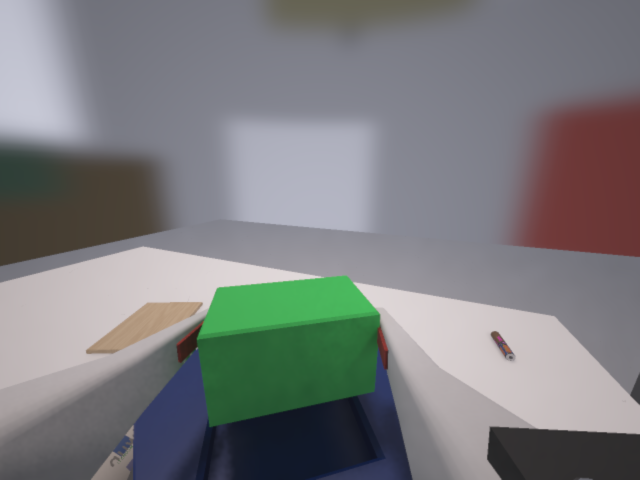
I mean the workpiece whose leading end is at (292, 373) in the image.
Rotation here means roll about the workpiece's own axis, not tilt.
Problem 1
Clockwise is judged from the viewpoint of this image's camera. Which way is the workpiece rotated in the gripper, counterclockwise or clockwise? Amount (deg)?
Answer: 18.0° counterclockwise
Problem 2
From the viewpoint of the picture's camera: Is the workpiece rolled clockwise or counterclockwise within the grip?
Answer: counterclockwise
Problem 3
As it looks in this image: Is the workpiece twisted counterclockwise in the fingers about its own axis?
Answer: yes
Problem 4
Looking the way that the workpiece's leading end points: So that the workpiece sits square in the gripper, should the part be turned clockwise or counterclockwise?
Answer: clockwise
